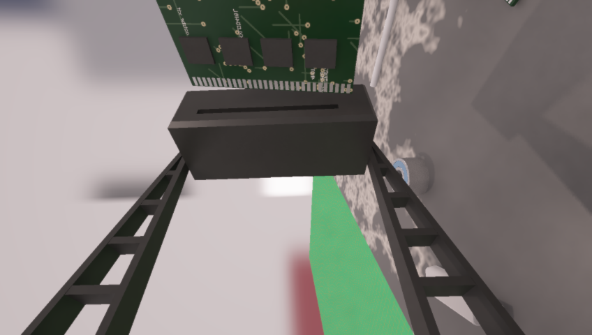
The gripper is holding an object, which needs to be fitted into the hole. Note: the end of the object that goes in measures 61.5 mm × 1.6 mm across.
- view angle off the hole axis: 55.8 deg
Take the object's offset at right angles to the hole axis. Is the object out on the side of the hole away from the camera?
No
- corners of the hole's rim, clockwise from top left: [198, 109], [337, 104], [338, 108], [196, 113]
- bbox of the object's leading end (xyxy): [195, 83, 349, 94]
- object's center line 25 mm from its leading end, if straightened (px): [259, 14]
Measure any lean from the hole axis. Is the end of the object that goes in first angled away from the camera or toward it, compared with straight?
away
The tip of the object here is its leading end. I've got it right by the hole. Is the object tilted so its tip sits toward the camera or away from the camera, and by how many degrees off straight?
Tip away from the camera, 3.0°
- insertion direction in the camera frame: [0.04, 0.67, 0.74]
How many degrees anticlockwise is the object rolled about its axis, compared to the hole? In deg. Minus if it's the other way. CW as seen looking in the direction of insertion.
-10.5
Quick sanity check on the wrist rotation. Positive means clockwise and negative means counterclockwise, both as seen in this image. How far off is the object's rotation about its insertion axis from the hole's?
10.5°
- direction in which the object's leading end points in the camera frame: [0.06, 0.63, 0.78]
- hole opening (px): [267, 109]
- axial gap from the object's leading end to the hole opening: 15.5 mm
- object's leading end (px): [268, 88]
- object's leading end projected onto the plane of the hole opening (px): [273, 121]
